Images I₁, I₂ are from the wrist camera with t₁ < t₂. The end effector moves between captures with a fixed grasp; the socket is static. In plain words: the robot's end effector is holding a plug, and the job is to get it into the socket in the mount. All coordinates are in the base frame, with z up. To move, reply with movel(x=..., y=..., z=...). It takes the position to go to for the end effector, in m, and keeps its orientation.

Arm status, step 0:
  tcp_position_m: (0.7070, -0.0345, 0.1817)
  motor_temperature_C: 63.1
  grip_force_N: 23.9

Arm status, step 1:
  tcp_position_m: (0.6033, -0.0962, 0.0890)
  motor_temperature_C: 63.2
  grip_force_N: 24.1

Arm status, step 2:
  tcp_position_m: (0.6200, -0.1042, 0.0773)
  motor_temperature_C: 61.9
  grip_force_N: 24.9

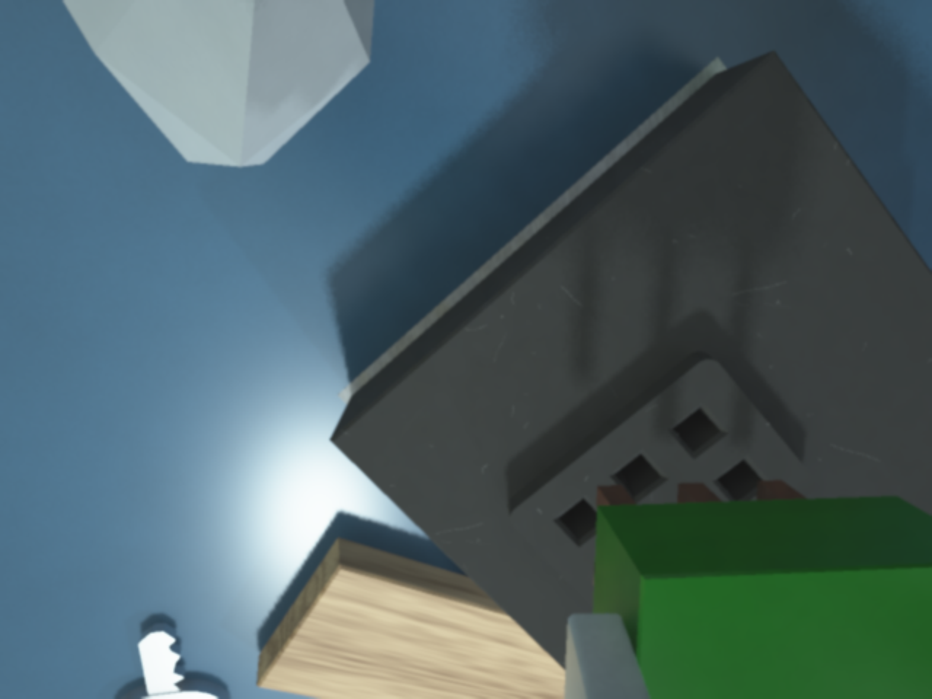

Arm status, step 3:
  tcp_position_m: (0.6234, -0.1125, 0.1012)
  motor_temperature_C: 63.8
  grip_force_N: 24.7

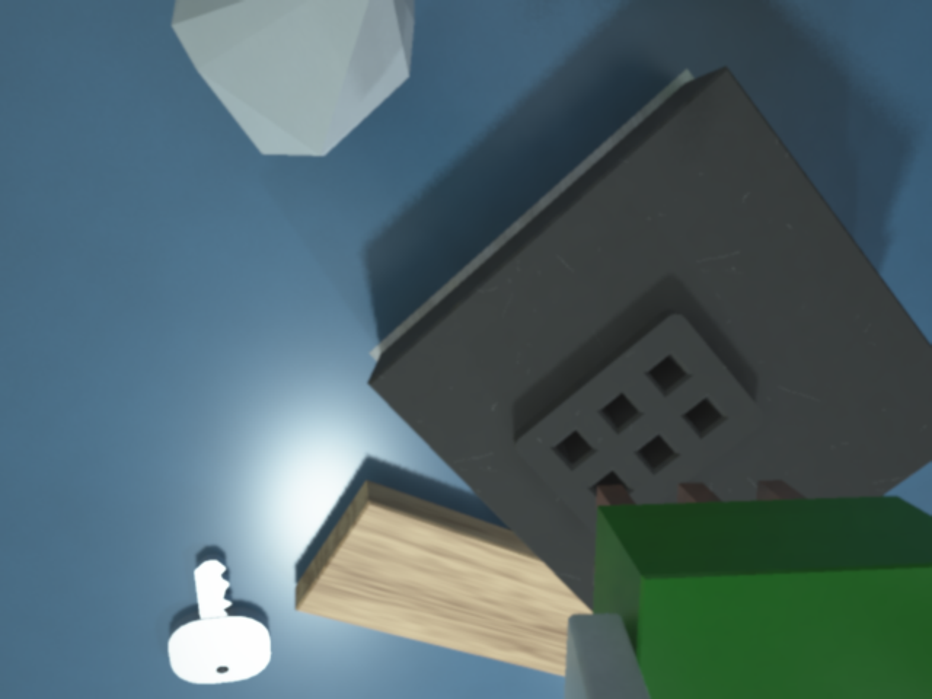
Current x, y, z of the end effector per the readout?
(0.6234, -0.1125, 0.1012)

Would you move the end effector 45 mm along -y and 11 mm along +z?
movel(x=0.6234, y=-0.1575, z=0.1122)

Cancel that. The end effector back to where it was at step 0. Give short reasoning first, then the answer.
Now at (0.6234, -0.1125, 0.1012)
Move by (0.0836, 0.0780, 0.0805)
x: 0.6234 + 0.0836 = 0.7070
y: -0.1125 + 0.0780 = -0.0345
z: 0.1012 + 0.0805 = 0.1817
=> movel(x=0.7070, y=-0.0345, z=0.1817)
